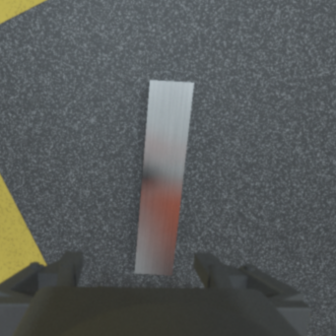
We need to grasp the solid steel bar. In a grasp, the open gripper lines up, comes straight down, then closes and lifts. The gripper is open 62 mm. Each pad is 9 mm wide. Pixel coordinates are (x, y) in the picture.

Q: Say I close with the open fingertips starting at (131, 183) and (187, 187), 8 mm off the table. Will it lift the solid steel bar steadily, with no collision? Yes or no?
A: Yes
